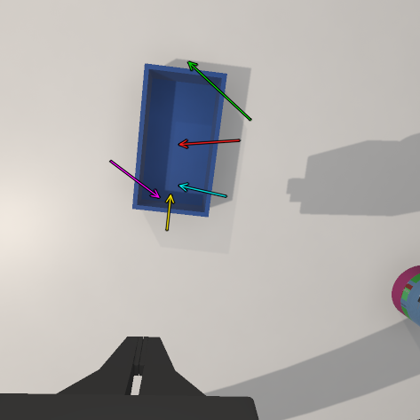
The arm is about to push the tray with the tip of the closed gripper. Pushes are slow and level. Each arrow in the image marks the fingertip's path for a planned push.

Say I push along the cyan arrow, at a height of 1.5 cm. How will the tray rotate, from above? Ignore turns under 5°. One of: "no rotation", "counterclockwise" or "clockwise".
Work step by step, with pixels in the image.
The push goes from (225, 196) to (179, 185).
In the image, it goes mostly left.
The center of mass is at (178, 144).
The push's line passes below the center of mass.
Pushing left, below the center of mass, turns it clockwise.
Answer: clockwise
